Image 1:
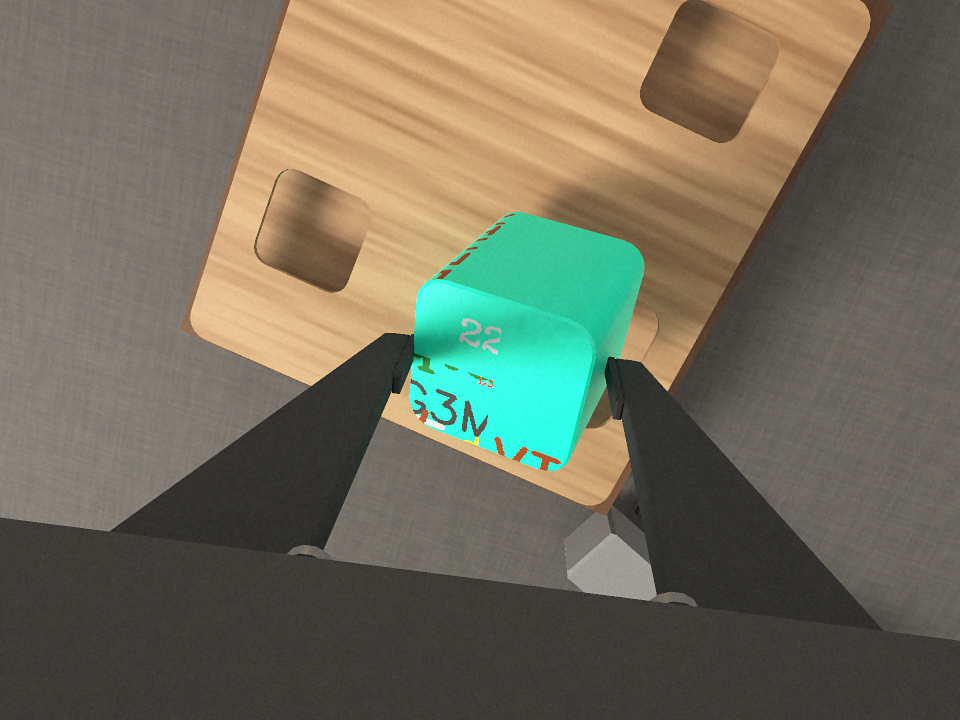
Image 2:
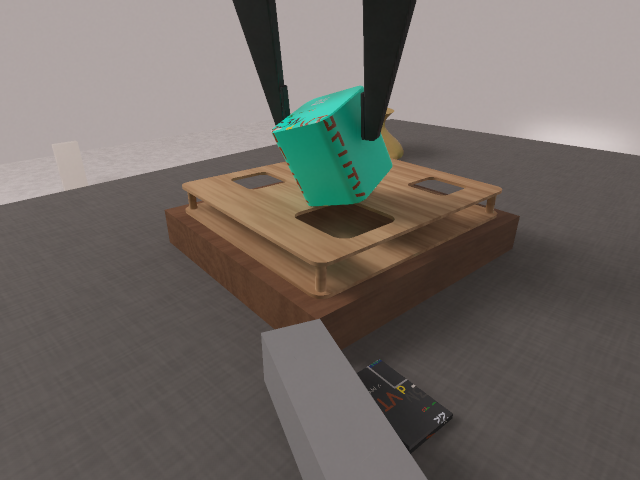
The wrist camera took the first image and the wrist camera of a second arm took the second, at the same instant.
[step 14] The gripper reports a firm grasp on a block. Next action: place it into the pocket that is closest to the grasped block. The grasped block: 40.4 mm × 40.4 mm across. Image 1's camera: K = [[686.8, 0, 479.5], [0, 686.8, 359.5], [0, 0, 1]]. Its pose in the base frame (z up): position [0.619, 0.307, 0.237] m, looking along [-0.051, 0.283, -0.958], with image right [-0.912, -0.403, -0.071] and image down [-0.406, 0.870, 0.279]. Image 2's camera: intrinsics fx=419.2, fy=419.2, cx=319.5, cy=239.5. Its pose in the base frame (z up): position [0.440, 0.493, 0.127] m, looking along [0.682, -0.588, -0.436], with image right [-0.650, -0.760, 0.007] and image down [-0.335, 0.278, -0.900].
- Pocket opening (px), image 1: [570, 348]
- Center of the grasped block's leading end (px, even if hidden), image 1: [558, 294]
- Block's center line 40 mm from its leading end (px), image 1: [503, 368]
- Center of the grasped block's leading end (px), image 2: [350, 185]
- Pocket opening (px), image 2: [344, 217]
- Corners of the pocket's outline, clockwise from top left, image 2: [288, 215], [345, 197], [400, 219], [342, 241]
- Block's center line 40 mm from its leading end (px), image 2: [320, 118]
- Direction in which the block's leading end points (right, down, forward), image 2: [0.41, 0.79, 0.47]
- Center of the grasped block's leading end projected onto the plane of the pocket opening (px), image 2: [349, 204]
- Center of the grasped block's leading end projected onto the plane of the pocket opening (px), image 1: [557, 287]
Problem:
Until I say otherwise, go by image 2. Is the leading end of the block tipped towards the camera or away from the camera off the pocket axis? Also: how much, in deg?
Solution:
Away, 7°
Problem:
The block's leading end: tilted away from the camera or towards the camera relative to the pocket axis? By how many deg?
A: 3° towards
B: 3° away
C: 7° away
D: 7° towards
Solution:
C
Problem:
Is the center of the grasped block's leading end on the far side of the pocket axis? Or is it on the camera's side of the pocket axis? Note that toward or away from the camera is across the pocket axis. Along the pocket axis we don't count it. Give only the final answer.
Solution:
Far side
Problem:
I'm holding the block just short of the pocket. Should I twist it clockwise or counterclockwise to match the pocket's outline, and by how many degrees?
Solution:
Clockwise, 13 degrees.
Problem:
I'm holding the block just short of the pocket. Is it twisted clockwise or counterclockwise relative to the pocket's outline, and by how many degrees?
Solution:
Counterclockwise, 13 degrees.
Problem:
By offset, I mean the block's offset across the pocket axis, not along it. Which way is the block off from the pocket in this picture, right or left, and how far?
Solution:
Right, 2.5 mm
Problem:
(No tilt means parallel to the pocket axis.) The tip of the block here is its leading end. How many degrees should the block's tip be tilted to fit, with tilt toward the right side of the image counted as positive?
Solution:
-24°
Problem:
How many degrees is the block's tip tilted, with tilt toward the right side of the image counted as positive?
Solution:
24°
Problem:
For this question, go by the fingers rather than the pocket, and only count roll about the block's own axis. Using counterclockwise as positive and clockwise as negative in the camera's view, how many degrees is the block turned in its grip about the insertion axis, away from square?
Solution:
-3°
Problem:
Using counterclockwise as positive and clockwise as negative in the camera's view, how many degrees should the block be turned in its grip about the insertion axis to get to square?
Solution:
+3°
